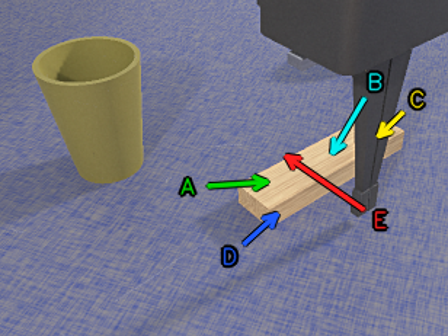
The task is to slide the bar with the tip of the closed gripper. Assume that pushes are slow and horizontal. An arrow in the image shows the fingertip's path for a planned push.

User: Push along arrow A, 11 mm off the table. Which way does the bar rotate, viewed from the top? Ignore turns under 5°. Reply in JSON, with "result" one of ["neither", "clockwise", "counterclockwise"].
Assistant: {"result": "counterclockwise"}
